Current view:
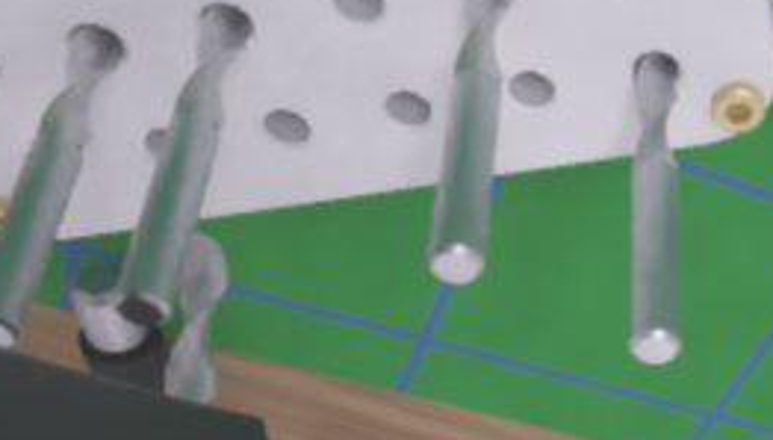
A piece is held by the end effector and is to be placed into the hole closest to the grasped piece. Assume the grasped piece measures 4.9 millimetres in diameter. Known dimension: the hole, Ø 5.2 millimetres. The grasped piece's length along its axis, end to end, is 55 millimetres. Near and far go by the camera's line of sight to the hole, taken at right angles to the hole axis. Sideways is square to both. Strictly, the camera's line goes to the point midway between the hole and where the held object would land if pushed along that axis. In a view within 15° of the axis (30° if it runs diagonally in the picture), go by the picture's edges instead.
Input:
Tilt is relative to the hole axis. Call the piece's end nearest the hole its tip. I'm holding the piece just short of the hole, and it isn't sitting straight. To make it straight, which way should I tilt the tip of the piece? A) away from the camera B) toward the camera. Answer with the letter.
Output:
A

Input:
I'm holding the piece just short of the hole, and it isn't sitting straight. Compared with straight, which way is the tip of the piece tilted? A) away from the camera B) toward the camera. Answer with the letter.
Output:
B

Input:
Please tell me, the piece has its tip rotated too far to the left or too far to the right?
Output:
Too far to the left.

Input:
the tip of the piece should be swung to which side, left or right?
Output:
right

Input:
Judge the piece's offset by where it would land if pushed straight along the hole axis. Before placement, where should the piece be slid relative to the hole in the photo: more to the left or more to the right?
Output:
It should be slid more to the right.
